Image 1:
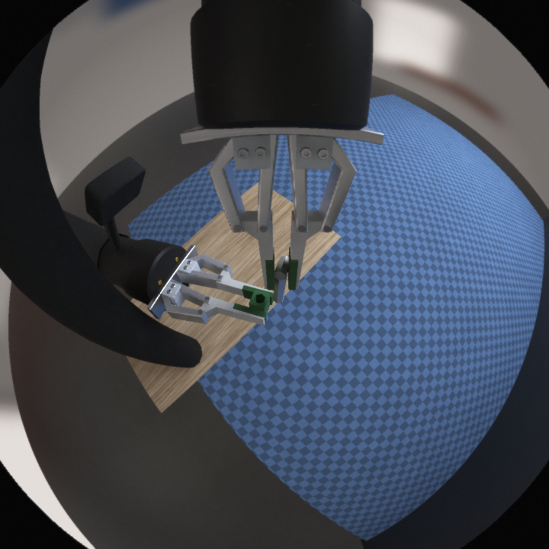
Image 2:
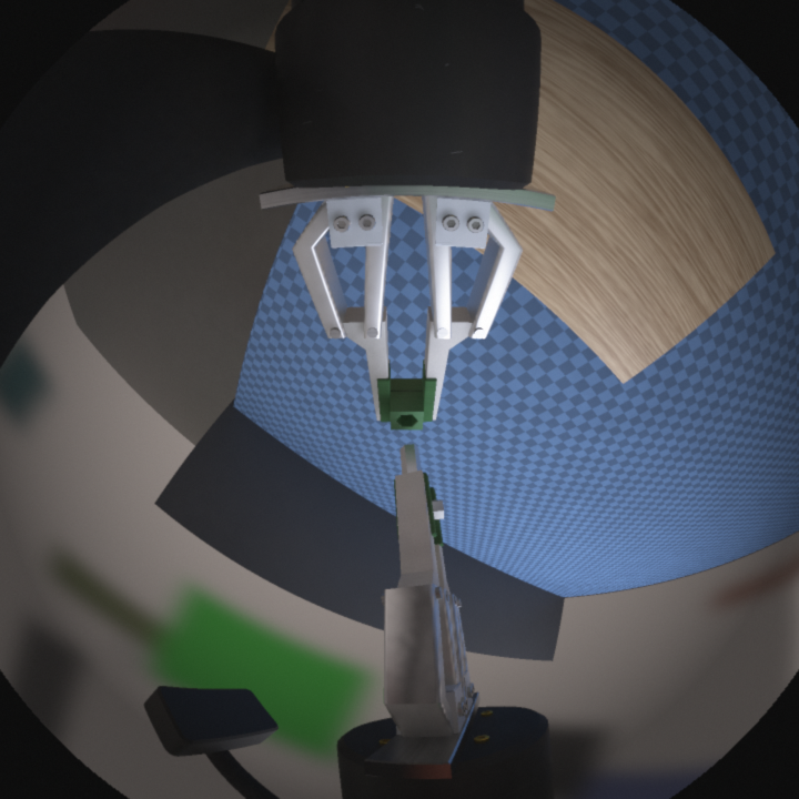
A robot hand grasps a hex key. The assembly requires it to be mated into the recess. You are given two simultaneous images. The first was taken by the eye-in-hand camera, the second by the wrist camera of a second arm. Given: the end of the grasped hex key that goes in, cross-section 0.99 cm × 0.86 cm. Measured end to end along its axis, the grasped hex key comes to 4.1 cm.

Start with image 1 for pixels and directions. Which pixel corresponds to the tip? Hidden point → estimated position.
[278, 299]
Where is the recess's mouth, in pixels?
[259, 298]
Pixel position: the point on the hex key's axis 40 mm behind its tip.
[281, 267]
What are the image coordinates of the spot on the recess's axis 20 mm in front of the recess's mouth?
[258, 285]
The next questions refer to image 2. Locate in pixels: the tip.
[409, 447]
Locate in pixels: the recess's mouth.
[406, 421]
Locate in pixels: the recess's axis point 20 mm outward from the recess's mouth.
[407, 456]
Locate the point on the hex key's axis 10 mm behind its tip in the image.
[410, 464]
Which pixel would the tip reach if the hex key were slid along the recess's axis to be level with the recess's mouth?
[409, 440]
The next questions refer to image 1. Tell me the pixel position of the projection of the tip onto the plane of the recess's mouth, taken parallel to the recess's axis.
[278, 302]
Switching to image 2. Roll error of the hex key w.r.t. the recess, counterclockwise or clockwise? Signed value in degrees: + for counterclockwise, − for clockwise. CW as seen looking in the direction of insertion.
0.7
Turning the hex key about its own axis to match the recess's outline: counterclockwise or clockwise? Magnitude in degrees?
Clockwise, 0.7°
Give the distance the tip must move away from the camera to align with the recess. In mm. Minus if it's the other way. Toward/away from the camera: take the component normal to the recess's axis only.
-17.1
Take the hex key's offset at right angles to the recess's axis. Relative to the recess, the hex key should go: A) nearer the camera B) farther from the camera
A
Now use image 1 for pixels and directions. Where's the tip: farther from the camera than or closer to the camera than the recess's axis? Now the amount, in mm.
Closer, 4.2 mm
